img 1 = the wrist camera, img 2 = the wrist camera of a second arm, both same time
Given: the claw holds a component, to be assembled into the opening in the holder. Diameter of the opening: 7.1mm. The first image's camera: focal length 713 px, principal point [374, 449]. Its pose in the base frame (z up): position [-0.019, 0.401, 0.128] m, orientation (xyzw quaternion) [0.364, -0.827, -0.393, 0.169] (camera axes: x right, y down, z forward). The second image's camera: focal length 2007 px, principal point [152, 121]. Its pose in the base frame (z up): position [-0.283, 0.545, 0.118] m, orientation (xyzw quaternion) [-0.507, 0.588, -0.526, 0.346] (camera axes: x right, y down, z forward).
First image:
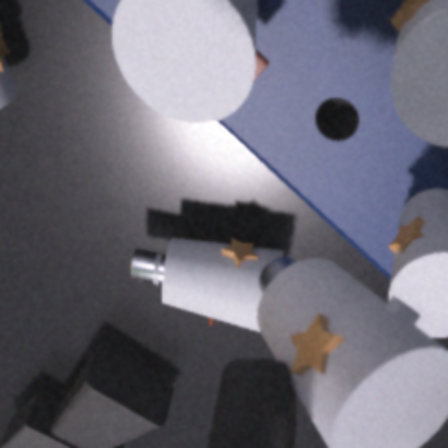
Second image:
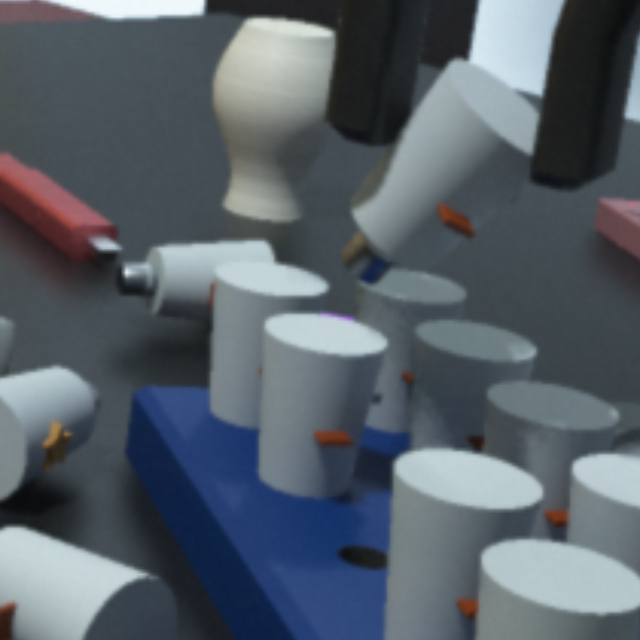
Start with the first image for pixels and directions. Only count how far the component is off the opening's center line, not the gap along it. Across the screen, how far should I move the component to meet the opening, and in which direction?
6 mm to the right

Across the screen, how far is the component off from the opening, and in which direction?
6 mm to the left

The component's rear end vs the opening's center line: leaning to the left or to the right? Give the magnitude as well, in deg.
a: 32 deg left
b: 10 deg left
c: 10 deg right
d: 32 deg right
d

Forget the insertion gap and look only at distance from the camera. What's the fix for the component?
Move it toward the camera.

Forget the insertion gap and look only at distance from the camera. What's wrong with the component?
Too far from the camera.
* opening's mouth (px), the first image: [337, 119]
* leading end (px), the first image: [279, 276]
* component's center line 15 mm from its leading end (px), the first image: [336, 342]
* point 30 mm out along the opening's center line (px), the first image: [328, 225]
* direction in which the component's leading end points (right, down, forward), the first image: [-0.53, -0.65, 0.53]
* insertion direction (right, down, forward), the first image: [0.01, -0.77, 0.63]
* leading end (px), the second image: [358, 267]
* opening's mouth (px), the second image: [364, 557]
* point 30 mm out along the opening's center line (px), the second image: [399, 340]
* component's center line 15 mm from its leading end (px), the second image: [433, 186]
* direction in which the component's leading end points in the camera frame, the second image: [-0.58, 0.70, 0.41]
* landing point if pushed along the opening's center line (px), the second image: [315, 548]
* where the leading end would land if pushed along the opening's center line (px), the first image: [300, 132]
